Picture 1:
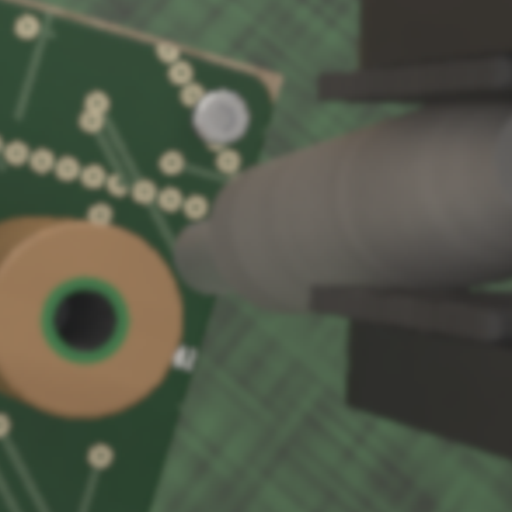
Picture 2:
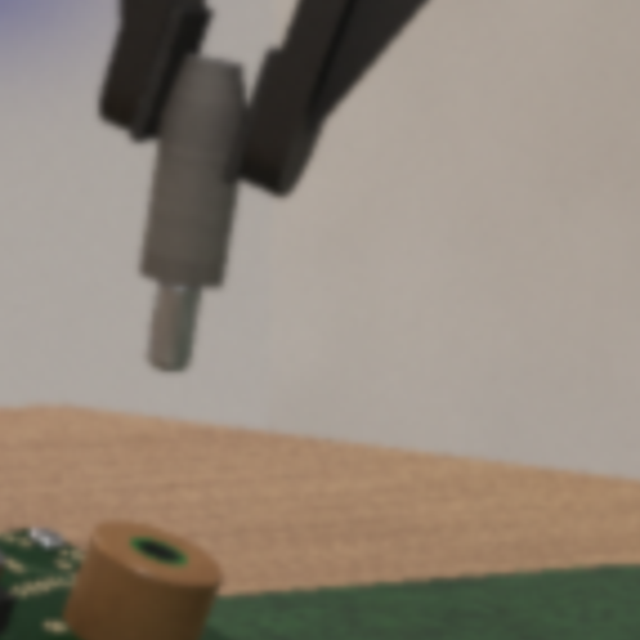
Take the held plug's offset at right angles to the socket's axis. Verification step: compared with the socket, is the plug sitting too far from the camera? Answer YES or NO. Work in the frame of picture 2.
YES
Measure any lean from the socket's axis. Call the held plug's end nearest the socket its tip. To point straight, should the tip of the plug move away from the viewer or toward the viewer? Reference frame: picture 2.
away
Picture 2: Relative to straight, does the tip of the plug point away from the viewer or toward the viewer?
toward
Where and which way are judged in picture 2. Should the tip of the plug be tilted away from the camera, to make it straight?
Yes
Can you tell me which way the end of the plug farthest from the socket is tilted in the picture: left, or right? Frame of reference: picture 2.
Left
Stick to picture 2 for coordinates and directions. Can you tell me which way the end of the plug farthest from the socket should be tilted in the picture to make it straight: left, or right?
Right
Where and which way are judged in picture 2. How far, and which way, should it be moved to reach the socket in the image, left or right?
6.7 mm right
